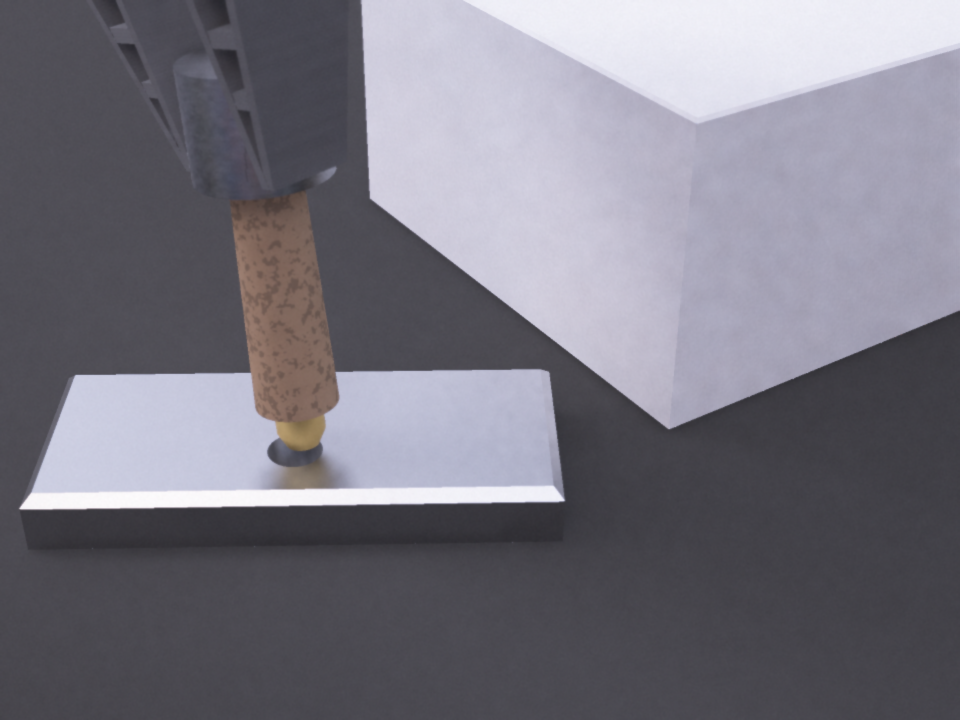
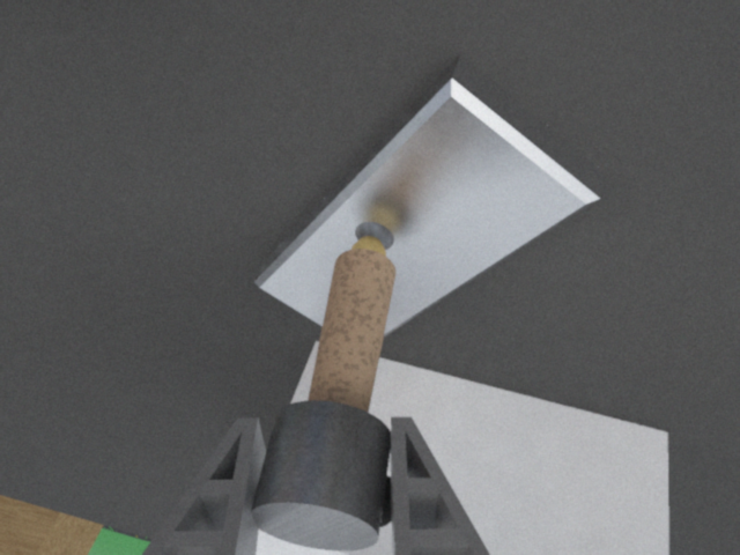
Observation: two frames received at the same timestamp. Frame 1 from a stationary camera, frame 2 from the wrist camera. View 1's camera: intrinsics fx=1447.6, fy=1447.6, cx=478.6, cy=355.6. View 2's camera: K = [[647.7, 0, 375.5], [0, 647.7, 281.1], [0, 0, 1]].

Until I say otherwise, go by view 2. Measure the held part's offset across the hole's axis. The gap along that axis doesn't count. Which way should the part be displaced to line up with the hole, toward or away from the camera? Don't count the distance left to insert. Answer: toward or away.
toward
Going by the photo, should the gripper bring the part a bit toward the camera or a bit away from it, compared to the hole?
A bit toward the camera, 1.3 mm.
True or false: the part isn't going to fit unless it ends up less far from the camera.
True
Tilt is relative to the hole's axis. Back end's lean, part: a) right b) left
a
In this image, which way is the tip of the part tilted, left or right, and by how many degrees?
Left, 7 degrees
